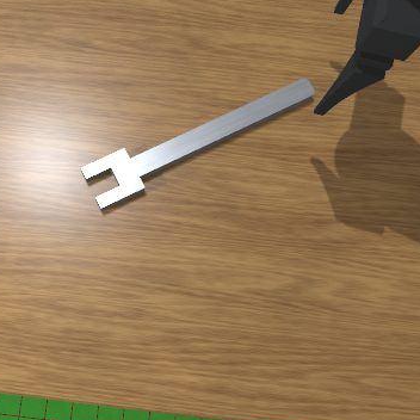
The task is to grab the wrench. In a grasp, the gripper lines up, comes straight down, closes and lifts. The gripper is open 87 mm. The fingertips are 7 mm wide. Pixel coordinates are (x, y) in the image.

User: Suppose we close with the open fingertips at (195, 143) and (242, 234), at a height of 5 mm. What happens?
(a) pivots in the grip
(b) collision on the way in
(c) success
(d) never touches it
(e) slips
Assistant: b
